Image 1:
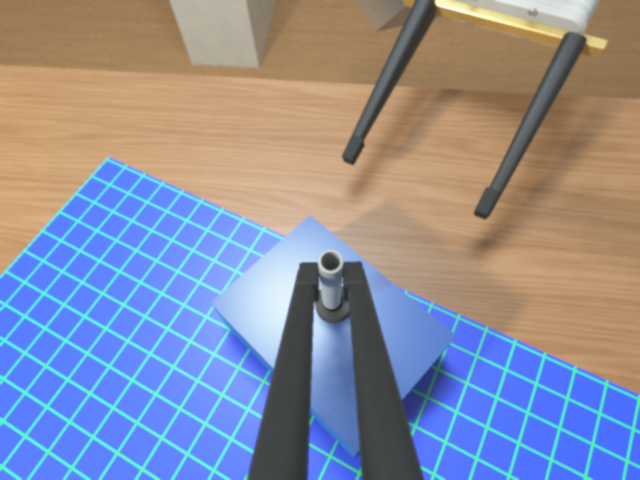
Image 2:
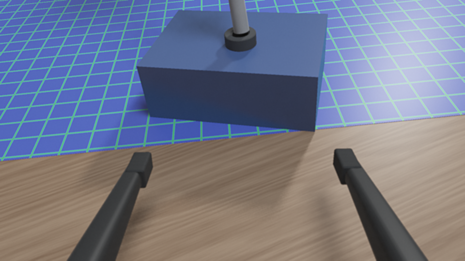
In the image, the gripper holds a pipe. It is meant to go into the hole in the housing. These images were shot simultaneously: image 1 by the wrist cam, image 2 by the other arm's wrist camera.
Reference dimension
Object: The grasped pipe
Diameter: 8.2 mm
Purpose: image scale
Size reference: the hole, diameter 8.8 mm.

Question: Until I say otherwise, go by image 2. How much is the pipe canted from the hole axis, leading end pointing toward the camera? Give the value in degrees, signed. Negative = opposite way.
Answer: 8

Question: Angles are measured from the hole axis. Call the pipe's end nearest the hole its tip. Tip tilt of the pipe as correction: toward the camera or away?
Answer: As correction, the tip should be tilted 8° away from the camera.

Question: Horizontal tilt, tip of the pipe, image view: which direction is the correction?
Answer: Left

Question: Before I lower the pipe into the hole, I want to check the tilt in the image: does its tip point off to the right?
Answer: Yes
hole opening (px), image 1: (333, 300)
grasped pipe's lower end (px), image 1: (331, 300)
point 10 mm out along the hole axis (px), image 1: (333, 292)
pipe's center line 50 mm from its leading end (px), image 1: (330, 270)
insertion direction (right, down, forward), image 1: [0.04, 0.47, 0.88]
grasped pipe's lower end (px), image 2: (241, 30)
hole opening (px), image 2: (240, 32)
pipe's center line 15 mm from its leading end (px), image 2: (236, 2)
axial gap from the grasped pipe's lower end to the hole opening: 0.8 mm
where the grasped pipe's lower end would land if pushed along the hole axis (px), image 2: (241, 32)
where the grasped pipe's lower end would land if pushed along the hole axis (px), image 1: (331, 300)

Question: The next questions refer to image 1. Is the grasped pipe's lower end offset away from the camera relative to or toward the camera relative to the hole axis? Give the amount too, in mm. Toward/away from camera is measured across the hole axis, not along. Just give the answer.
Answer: away, 0.1 mm

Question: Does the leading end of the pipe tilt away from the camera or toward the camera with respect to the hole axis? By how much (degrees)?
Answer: away, 9°

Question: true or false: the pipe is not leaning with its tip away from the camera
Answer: false
